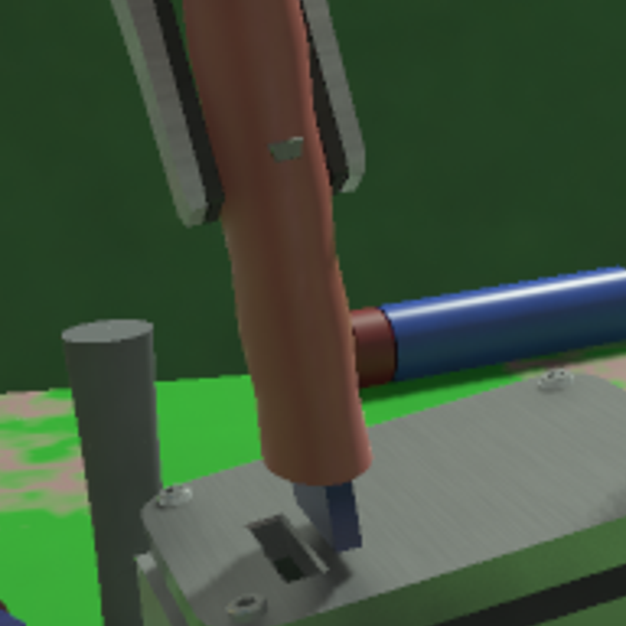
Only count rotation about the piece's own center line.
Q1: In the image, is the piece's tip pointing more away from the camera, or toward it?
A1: Away
